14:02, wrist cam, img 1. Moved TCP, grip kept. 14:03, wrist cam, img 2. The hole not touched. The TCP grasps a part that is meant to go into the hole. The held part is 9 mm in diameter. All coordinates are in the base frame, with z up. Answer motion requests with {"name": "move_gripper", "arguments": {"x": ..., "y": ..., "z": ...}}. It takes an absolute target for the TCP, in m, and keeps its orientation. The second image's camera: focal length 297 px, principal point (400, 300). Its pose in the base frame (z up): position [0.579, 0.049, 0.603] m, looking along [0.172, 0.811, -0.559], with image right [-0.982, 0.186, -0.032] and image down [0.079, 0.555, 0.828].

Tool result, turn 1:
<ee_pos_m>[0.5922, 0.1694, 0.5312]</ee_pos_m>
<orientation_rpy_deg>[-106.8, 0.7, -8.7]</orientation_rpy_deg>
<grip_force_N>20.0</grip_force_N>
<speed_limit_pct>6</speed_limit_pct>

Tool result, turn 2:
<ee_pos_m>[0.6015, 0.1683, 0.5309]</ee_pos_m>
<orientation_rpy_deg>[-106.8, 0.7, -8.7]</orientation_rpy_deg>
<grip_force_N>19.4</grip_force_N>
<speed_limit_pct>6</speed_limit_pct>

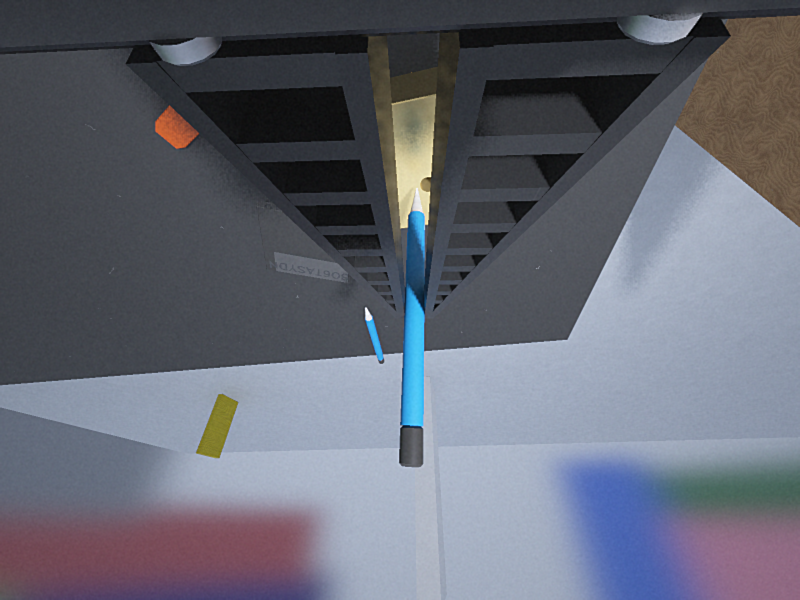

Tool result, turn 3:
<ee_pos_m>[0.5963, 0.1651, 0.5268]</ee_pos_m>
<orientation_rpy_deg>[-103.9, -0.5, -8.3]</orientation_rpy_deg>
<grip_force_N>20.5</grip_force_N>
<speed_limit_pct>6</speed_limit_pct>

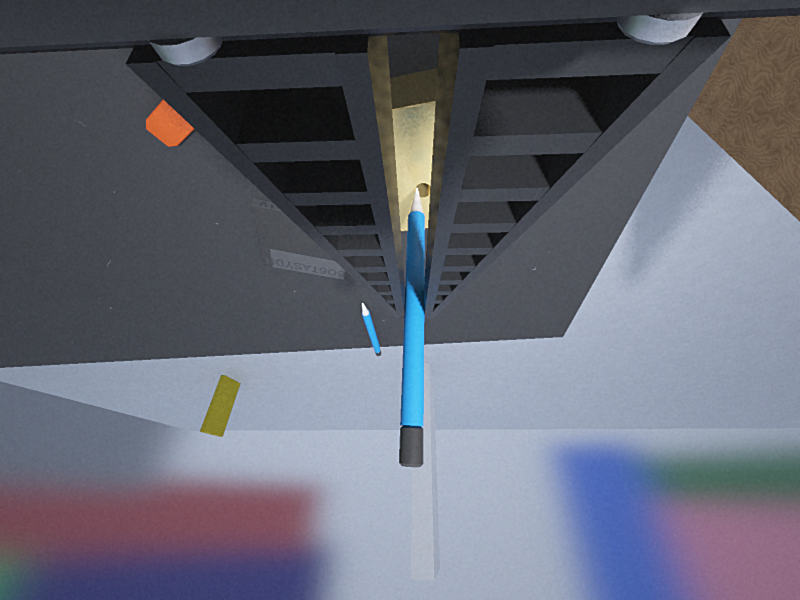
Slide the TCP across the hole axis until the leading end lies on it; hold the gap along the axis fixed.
{"name": "move_gripper", "arguments": {"x": 0.5932, "y": 0.1684, "z": 0.5268}}
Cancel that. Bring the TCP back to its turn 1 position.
{"name": "move_gripper", "arguments": {"x": 0.5922, "y": 0.1694, "z": 0.5312}}
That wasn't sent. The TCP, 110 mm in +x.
{"name": "move_gripper", "arguments": {"x": 0.7063, "y": 0.1651, "z": 0.5268}}
